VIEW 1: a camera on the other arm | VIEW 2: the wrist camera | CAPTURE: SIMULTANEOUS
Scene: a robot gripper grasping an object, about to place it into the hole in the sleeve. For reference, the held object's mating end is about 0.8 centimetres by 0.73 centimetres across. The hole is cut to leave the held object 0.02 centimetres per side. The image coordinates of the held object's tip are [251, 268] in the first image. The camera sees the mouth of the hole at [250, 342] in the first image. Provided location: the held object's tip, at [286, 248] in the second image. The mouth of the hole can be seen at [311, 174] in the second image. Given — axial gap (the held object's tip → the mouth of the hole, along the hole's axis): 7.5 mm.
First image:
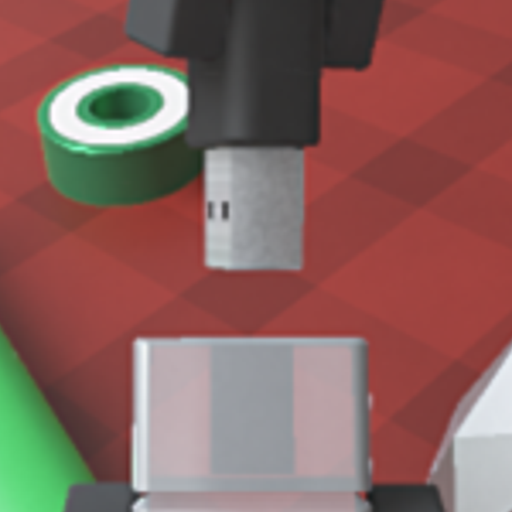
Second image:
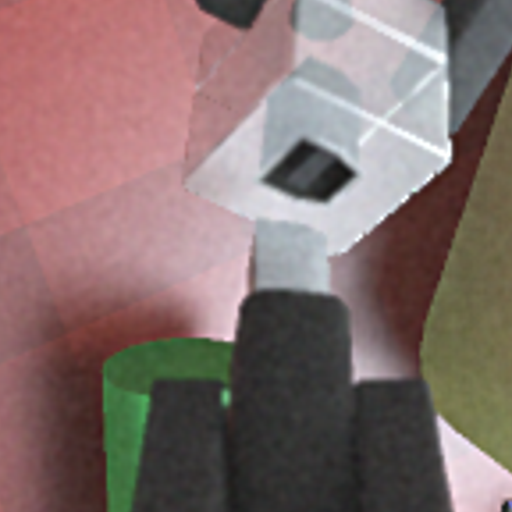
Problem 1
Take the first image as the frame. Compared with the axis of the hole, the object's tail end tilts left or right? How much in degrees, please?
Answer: 0.9° right
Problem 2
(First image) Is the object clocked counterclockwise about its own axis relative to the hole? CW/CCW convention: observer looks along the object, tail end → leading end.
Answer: yes
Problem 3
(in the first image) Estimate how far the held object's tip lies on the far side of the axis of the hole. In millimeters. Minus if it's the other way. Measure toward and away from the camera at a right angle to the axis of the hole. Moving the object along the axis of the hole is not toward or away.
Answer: 3.7
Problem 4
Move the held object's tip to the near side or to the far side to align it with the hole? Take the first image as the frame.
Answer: near side
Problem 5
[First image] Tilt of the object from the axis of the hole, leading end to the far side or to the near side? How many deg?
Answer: 8.7° to the far side
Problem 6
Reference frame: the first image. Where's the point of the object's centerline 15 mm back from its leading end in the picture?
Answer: [252, 117]
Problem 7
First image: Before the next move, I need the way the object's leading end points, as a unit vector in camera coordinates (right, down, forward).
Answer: [-0.01, 1.00, -0.03]
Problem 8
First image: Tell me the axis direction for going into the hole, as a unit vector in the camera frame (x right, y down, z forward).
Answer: [0.00, 0.98, -0.18]
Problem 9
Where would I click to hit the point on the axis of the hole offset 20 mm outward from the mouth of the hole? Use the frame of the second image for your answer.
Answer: [301, 335]
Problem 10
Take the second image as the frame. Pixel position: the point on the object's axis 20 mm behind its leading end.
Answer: [289, 404]
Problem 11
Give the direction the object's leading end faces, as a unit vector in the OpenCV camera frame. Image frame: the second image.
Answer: [0.05, -0.61, 0.79]
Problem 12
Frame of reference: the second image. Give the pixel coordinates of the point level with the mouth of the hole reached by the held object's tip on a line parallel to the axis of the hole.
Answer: [291, 192]
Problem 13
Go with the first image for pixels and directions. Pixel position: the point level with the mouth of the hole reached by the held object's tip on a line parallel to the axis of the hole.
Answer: [252, 344]
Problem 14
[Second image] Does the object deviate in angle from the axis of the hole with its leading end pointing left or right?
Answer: left
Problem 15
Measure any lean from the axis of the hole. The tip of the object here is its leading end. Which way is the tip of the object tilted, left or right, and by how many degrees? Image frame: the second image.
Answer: Left, 3.6 degrees
